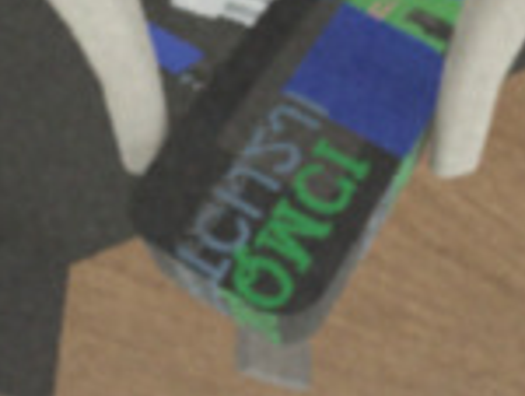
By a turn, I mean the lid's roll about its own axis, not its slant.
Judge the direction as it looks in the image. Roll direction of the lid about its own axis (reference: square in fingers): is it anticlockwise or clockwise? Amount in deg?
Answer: clockwise, 31 degrees

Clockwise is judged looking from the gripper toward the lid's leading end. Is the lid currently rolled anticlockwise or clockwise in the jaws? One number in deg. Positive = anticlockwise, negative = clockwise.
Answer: -31

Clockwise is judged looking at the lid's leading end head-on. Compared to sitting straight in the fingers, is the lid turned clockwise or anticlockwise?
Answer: anticlockwise
